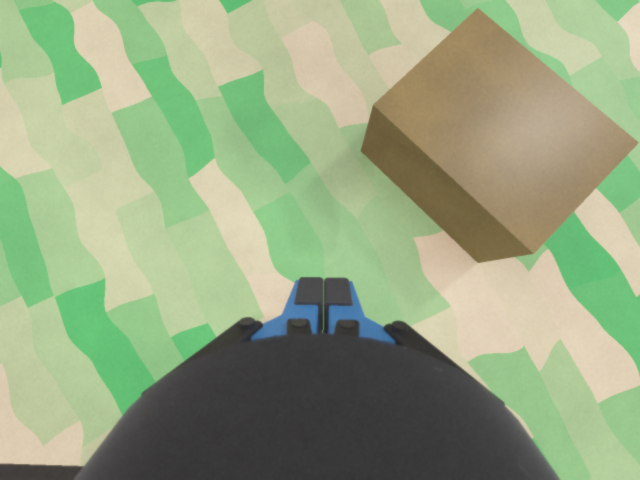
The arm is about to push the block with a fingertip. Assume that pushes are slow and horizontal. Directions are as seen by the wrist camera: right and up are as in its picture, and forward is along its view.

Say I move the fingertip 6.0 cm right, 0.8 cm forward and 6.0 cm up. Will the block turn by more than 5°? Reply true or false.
false

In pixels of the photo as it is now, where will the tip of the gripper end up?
[460, 161]

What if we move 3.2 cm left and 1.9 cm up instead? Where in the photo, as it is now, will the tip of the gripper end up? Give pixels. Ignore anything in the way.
[245, 254]

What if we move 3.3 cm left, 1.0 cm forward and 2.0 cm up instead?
[249, 251]
